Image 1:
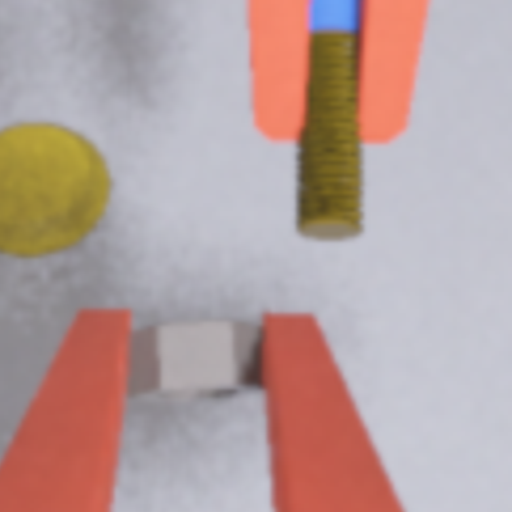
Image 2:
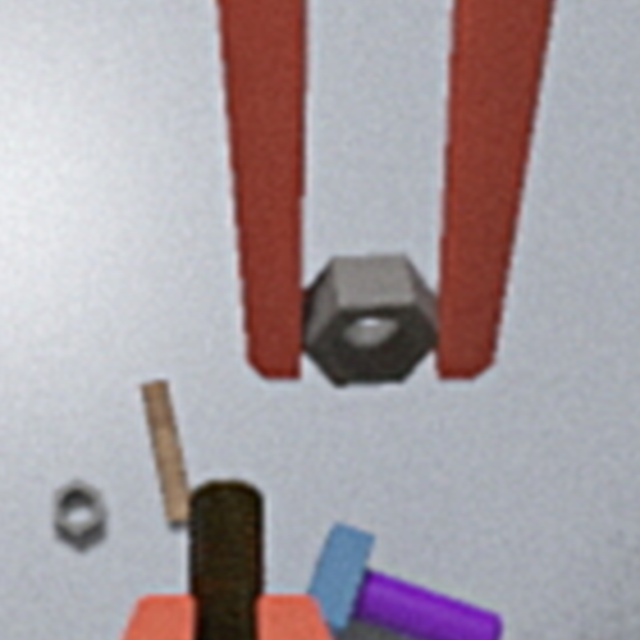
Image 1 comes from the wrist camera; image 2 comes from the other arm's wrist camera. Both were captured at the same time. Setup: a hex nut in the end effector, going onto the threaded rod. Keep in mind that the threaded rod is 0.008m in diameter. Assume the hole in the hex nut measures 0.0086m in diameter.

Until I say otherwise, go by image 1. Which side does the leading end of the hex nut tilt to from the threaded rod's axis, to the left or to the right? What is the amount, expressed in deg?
5° left
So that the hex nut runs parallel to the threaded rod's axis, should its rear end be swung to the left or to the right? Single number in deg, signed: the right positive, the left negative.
-5
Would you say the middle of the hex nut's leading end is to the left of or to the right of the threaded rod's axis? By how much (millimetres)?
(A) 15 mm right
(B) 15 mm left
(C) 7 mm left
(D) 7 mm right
B
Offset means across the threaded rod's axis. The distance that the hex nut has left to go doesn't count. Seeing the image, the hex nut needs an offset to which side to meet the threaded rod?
The right
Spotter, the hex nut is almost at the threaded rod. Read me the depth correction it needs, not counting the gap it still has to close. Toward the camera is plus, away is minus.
-8 mm
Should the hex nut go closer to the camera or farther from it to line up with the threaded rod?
Farther
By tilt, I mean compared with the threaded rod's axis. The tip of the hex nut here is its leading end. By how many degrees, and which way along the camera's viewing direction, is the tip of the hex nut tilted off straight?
4° toward the camera
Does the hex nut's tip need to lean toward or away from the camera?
It needs to lean away from the camera.
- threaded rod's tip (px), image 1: (329,232)
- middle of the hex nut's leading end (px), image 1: (193,329)
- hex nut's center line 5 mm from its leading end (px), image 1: (196,377)
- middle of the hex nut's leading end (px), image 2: (373,347)
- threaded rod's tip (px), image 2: (226,496)
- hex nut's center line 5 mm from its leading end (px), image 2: (366,310)
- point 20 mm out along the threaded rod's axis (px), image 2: (226,339)
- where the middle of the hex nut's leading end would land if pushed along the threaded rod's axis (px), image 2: (378,454)
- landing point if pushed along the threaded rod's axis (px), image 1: (196,210)
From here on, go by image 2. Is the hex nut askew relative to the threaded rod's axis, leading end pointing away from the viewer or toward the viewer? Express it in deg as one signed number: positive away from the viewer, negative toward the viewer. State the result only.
-3
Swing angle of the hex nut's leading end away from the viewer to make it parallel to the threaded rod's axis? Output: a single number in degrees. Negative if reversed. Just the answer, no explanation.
+3
